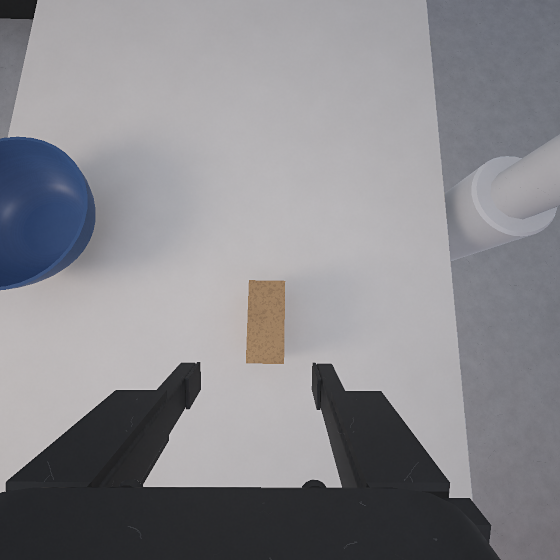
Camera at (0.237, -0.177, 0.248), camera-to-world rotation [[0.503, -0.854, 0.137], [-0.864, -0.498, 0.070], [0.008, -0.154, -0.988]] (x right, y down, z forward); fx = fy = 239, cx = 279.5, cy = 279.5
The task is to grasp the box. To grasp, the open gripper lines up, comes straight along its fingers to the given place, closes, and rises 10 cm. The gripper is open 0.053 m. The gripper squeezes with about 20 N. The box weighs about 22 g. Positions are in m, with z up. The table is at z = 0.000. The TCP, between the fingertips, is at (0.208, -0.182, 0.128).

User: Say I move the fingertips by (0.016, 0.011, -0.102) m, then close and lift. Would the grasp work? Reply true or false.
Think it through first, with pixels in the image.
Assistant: Open fingertips: (236, 326) and (293, 326)
Their height above the table: 0.026 m
Way in: clear.
The fingers overlap it by 0.014 m from their tips.
Width at the pads: 0.031 m
Once gripped, the pads press on it head-on.
Weight: about 22 g
Center of mass: (267, 320)
The pads can hold that.
Answer: true
